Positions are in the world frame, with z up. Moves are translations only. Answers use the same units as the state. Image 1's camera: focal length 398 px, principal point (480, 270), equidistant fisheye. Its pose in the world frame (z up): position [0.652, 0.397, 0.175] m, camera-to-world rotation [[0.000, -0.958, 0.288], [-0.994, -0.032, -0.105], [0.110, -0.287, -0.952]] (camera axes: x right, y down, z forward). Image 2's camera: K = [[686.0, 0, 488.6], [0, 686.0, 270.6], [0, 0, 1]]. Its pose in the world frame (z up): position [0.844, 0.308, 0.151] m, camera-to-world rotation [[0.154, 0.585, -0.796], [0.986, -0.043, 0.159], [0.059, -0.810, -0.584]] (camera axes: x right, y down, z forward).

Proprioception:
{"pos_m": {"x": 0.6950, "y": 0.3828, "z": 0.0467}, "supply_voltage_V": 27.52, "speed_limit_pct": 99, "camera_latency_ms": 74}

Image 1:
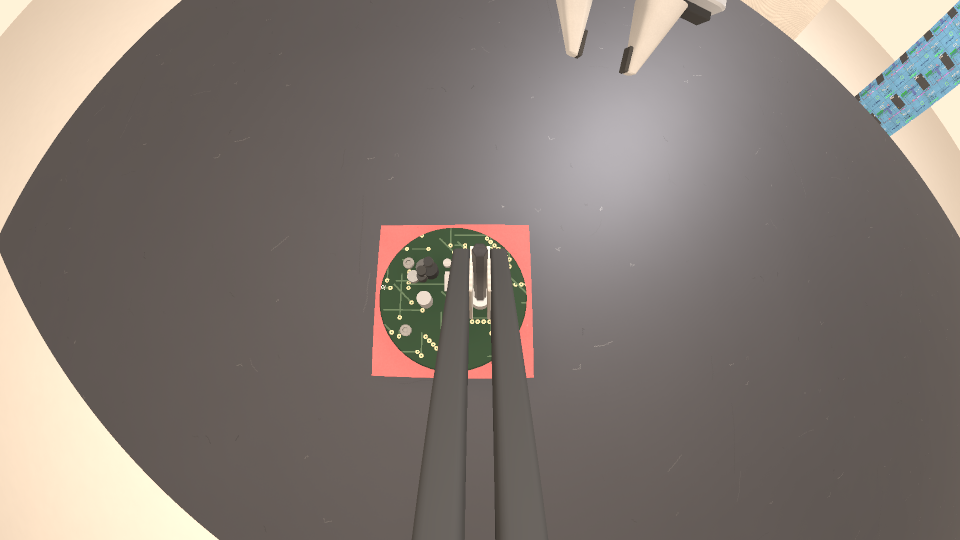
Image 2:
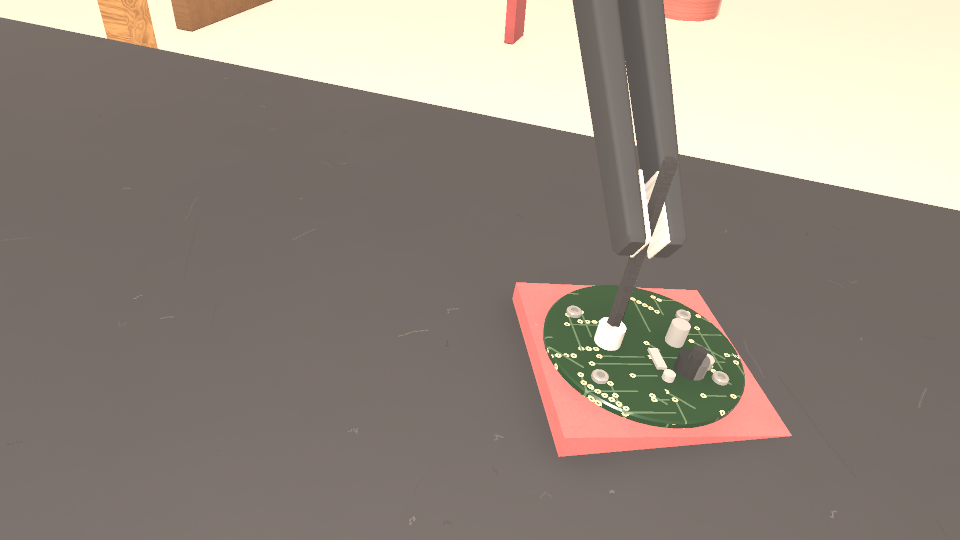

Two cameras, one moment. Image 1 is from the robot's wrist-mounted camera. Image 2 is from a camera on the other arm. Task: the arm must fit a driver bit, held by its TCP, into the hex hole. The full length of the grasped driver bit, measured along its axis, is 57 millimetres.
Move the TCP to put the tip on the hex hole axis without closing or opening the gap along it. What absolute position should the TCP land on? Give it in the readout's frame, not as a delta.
{"x": 0.6950, "y": 0.3828, "z": 0.0467}
